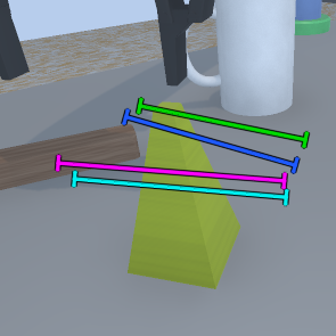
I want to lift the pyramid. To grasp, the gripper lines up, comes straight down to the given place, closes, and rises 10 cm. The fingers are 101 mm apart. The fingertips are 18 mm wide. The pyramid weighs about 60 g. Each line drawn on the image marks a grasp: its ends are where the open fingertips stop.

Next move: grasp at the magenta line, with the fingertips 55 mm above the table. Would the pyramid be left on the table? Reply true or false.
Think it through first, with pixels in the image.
Open fingertips: (58, 162) and (284, 180)
Way in: clear.
The fingers overlap it by 25 mm from their tips.
Width at the pads: 19 mm
Once gripped, the pads press on it about 15° from head-on.
Weight: about 60 g
Center of mass: (182, 211), 7 mm horizontally from the middle of where it's gripped
The pads can hold that.
Answer: false
